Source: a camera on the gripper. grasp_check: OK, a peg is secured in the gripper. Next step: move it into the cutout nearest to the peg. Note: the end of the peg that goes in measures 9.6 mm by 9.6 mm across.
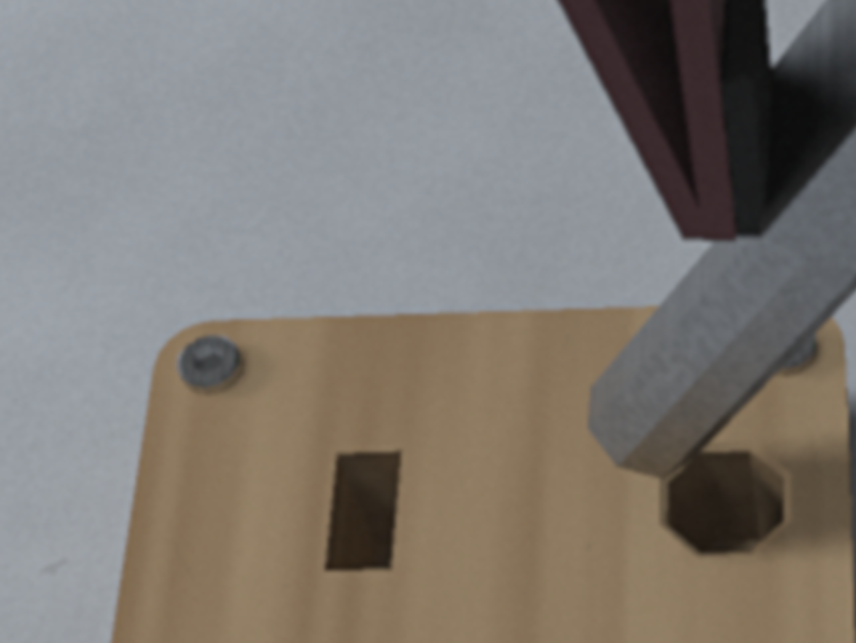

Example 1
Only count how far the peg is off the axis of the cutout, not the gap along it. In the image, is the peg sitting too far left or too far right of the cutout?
Left
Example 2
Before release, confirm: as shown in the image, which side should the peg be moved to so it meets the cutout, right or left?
Right
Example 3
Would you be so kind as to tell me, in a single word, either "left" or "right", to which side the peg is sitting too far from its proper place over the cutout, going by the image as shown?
left
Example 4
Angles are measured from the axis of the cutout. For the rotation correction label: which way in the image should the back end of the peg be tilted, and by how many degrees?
Left, 30°
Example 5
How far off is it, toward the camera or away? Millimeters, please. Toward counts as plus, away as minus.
+1.2 mm
